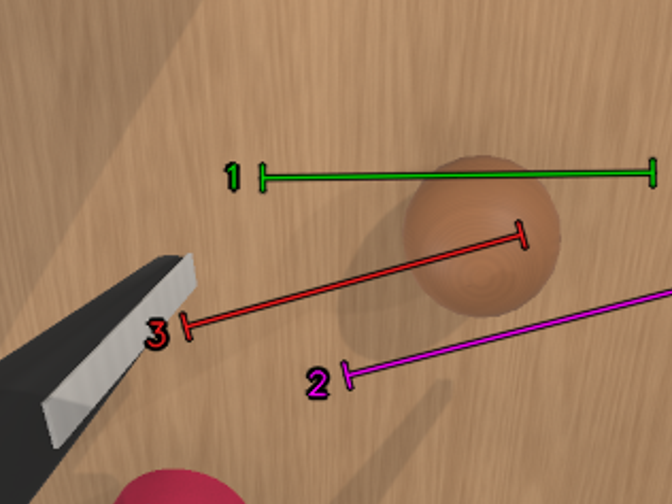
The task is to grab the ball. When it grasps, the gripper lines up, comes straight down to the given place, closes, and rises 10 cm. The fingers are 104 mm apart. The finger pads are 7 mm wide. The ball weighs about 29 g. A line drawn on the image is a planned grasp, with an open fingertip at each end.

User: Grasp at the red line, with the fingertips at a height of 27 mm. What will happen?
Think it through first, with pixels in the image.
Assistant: Open fingertips: (186, 326) and (521, 234)
Way in: a finger hits the ball at (525, 261).
Answer: A finger hits the ball on the way in.
